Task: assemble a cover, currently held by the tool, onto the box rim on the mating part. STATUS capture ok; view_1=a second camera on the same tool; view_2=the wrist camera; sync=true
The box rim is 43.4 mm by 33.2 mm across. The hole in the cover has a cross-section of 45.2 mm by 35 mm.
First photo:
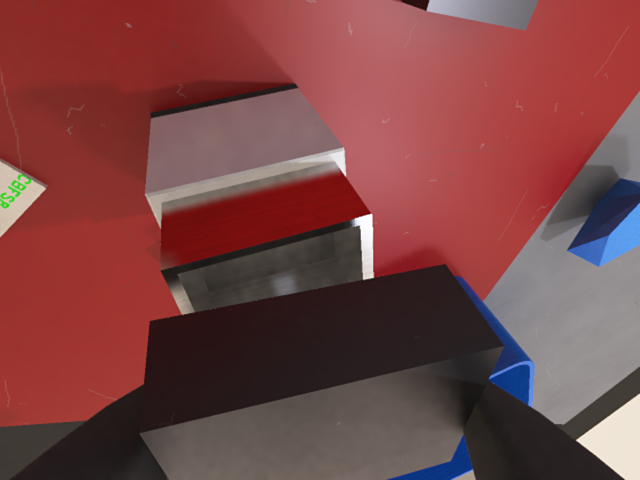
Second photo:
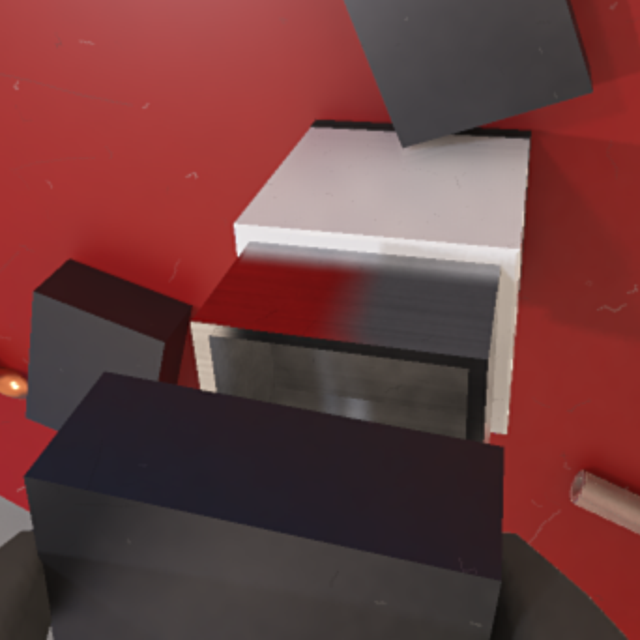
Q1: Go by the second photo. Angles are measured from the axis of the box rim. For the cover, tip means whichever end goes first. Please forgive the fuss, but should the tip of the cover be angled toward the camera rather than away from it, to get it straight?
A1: Yes
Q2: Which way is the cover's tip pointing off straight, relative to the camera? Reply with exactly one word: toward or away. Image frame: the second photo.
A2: away
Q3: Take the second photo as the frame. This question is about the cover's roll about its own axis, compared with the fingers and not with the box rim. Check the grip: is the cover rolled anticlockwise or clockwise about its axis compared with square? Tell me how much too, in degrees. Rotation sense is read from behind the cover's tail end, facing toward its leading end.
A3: Anticlockwise, 1°
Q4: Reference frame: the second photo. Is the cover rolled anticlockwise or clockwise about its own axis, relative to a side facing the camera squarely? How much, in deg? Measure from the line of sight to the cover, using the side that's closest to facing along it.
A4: Anticlockwise, 12°
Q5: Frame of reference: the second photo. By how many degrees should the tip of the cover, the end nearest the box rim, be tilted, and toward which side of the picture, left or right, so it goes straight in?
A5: 2° to the right
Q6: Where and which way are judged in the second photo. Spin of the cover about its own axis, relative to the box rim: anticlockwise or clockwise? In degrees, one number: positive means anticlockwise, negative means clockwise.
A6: -5
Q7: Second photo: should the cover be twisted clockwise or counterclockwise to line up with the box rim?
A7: counterclockwise
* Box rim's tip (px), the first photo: [283, 296]
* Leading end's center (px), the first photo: [310, 358]
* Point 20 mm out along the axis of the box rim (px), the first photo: [306, 371]
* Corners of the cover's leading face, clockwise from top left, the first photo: [149, 319], [444, 262], [414, 383], [201, 436]
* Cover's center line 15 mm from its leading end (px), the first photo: [330, 433]
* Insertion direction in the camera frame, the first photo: [-0.28, -0.60, 0.75]
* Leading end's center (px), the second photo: [292, 521]
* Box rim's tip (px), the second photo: [336, 429]
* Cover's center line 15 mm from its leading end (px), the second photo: [257, 627]
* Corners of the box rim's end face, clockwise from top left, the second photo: [190, 321], [488, 359], [479, 534], [215, 486]
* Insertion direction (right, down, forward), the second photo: [0.26, -0.43, 0.87]
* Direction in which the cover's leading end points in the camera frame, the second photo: [0.22, -0.42, 0.88]
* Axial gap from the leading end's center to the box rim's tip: 17.5 mm
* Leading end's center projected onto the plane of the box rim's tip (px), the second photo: [327, 427]
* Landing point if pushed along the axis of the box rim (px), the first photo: [289, 295]
